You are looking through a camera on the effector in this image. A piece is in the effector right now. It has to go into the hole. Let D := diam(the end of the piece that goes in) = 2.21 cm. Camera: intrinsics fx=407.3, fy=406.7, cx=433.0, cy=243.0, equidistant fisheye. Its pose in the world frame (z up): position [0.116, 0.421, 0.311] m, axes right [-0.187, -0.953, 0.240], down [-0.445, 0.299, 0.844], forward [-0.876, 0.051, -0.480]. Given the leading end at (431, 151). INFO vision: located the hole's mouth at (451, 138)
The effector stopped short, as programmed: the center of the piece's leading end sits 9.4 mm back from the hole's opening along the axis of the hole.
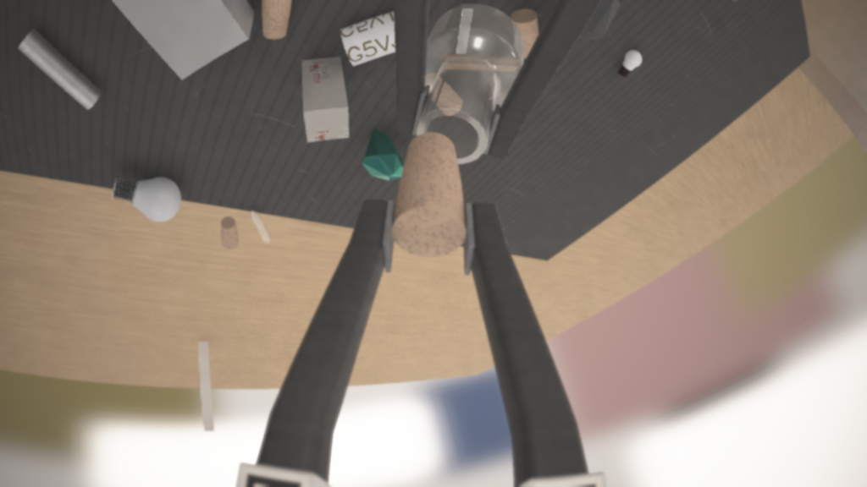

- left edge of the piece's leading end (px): (408, 147)
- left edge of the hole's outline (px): (424, 130)
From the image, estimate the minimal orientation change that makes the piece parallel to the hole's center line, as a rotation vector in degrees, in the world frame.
[-11, -3, 4]
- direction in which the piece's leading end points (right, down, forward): [0.02, -0.75, 0.66]
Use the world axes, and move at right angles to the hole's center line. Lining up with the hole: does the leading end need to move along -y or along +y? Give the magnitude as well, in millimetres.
6 mm -y
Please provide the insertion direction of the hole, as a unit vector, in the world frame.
[-0.17, -0.40, -0.90]
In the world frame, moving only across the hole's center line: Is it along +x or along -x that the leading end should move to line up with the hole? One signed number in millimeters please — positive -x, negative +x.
1
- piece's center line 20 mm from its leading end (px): (430, 184)
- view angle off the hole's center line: 41 degrees
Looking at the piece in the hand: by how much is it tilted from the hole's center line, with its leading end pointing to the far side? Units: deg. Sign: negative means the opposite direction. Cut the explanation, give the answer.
8
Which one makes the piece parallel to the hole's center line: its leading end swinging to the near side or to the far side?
near side
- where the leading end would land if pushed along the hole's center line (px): (436, 136)
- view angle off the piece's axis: 36 degrees
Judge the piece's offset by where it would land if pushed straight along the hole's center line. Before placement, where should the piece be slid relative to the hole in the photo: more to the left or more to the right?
It should be slid more to the right.
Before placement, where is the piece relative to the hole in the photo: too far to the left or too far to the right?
It's too far to the left.
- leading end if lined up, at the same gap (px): (447, 153)
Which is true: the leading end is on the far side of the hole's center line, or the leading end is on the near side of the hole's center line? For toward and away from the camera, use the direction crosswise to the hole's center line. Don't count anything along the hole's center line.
far side
